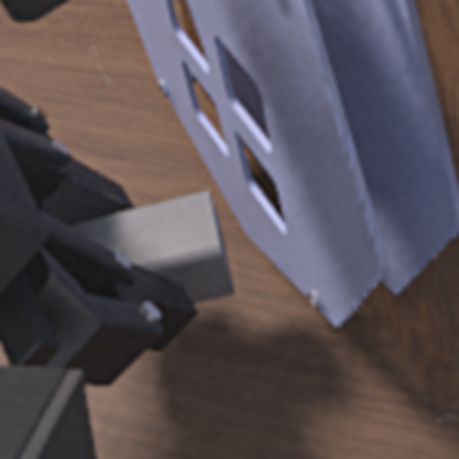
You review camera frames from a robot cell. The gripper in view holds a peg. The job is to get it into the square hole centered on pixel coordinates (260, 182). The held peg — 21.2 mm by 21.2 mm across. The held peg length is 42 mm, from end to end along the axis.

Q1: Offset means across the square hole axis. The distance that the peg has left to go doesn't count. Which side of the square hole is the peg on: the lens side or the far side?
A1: the far side
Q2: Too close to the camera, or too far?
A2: Too far.
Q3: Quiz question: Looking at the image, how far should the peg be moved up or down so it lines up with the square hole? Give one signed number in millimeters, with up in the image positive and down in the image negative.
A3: +8.7 mm
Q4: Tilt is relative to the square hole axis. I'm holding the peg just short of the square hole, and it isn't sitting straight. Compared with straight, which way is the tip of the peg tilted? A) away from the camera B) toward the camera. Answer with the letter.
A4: B
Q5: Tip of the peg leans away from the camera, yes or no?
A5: No
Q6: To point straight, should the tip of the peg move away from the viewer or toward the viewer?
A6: away
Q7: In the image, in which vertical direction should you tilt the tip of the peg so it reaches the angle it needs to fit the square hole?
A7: Up
